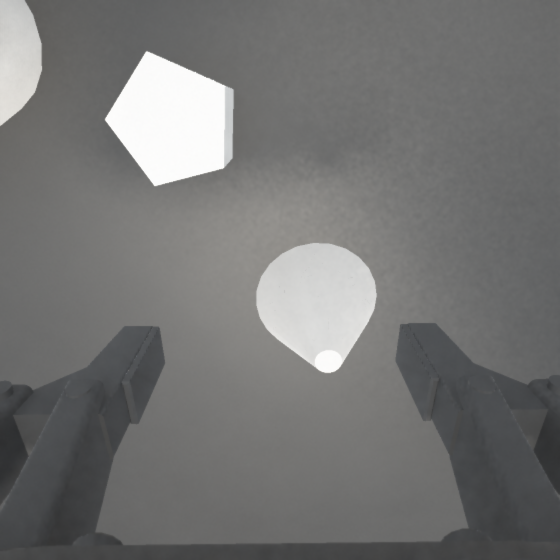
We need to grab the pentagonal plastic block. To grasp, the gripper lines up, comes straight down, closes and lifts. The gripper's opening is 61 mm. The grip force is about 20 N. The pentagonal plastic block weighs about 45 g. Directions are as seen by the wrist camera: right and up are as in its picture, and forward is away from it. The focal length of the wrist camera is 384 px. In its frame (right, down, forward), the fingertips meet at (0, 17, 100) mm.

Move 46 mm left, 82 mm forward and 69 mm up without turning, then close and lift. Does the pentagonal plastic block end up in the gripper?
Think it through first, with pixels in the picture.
Open fingertips: (118, 170) and (246, 169)
Their height above the table: 7 mm
Way in: clear.
The fingers overlap it by 25 mm from their tips.
Width at the pads: 32 mm
Once gripped, the pads press on it about 20° from head-on.
Weight: about 45 g
Center of mass: (180, 123), 20 mm horizontally from the middle of where it's gripped
The pads can hold that.
Answer: Yes
